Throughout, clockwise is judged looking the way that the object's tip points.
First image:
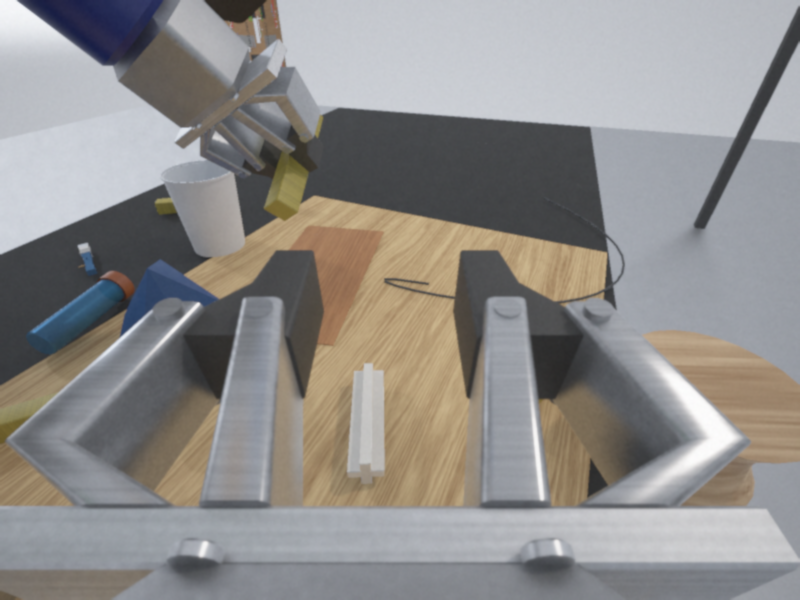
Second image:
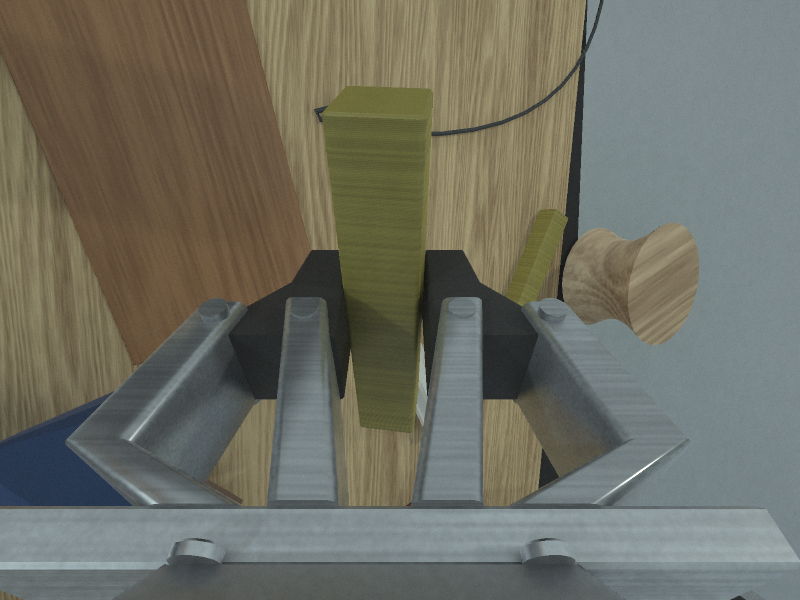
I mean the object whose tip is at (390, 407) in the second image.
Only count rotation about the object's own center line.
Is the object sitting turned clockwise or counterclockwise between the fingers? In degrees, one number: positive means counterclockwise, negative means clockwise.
-8

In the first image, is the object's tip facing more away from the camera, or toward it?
toward

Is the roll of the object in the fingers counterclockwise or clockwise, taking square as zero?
clockwise
